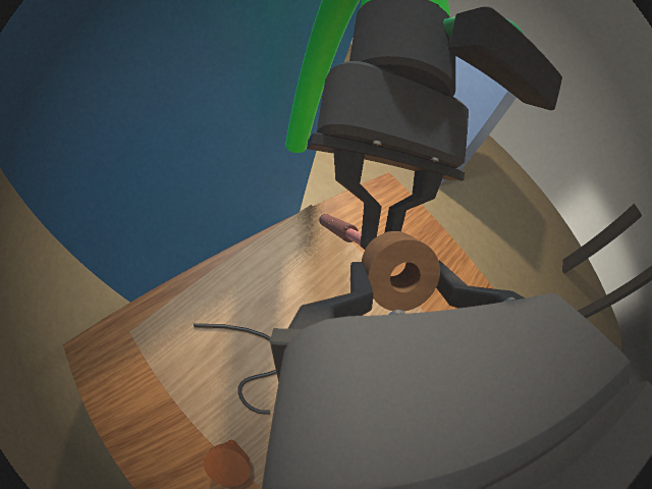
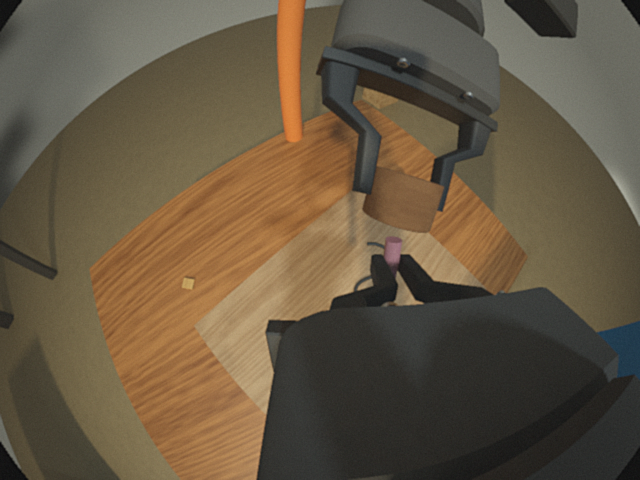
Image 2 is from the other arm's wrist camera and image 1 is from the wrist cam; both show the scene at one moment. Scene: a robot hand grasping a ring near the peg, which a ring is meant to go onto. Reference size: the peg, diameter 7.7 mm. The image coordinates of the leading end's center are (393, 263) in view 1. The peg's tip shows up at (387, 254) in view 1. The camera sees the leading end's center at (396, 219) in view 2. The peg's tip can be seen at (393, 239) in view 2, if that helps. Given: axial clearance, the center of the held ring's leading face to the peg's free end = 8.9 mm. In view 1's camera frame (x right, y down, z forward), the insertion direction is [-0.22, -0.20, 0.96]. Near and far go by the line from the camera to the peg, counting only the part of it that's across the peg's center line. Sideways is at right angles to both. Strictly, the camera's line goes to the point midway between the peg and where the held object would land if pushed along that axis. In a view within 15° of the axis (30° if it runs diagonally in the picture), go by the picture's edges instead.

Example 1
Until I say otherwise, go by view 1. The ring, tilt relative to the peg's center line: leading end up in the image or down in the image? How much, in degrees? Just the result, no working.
Up, 6°
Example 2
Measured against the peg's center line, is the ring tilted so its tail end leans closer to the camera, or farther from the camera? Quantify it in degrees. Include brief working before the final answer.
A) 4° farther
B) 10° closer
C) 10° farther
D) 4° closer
Leading end at (393, 263)
20 mm back along its center line: (405, 277)
If it were straight, that would be at (414, 276)
The difference has a component of 6.4 px closer to the camera
At about 1.86 px/mm, that's 6.4 / 1.86 = 3.4 mm
Its tail end leans asin(3.4 / 20) = 10° that way, so its leading end points farther from the camera
Answer: B
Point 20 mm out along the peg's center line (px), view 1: (406, 265)
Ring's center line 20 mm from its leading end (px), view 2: (408, 175)
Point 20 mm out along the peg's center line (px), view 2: (399, 195)
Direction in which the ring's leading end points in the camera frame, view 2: [-0.21, 0.91, 0.35]
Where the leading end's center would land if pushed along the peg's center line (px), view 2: (394, 237)
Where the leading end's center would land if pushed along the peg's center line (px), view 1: (385, 258)
